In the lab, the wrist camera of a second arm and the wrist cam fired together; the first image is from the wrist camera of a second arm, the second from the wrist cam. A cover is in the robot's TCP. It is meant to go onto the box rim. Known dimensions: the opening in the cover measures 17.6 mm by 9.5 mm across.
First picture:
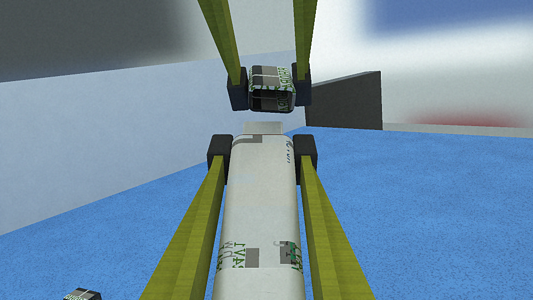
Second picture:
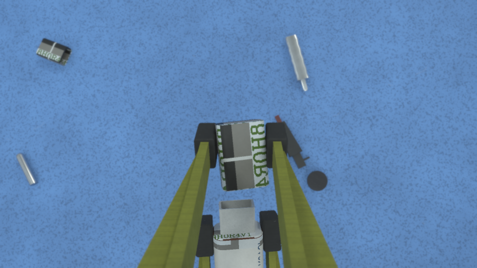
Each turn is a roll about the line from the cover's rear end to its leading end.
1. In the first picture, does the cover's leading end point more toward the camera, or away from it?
toward
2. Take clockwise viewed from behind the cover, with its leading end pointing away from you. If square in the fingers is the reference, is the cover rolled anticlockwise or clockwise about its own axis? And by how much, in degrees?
anticlockwise, 10 degrees
